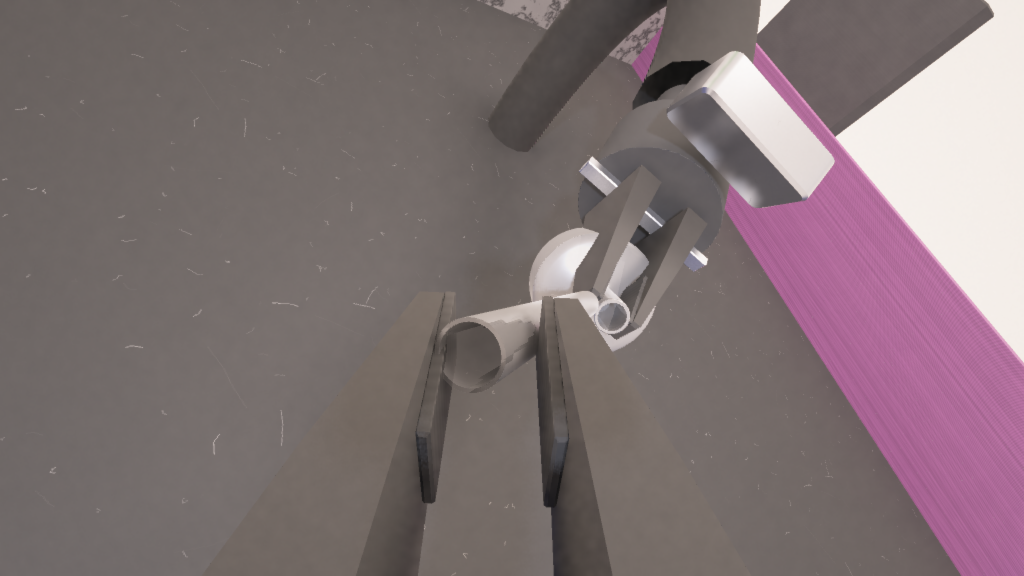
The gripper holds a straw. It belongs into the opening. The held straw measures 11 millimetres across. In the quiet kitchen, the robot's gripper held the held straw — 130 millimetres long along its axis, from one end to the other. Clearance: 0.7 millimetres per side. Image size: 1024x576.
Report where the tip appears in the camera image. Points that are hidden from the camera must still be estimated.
(585, 304)
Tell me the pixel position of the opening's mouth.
(612, 317)
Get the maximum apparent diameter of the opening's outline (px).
30 px
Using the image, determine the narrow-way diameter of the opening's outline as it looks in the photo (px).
28 px
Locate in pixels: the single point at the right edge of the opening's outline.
(626, 316)
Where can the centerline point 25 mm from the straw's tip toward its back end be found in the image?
(576, 308)
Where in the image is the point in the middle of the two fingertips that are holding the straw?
(497, 326)
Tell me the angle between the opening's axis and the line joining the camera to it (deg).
20°
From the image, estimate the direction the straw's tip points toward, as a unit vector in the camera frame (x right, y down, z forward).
[0.28, -0.02, 0.96]
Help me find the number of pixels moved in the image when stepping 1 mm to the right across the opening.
2.4
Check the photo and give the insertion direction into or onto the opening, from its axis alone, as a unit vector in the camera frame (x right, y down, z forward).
[-0.02, -0.21, 0.98]
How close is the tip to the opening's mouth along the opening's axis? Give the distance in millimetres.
2.0 mm
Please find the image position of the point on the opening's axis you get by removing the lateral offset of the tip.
(613, 318)
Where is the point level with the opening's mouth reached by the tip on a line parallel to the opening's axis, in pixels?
(584, 302)
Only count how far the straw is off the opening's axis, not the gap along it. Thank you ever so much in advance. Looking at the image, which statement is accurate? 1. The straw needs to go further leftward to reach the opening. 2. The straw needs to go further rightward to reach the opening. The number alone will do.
2
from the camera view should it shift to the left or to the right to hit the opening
to the right
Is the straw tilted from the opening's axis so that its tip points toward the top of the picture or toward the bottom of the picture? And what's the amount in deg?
Down, 11°
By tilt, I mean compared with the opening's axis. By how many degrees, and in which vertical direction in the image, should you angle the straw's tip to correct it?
11° up
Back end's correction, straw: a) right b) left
a
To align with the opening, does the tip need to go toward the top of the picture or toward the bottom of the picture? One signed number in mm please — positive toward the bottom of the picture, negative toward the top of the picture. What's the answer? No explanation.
+6.1
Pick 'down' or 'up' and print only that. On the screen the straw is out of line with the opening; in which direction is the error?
up
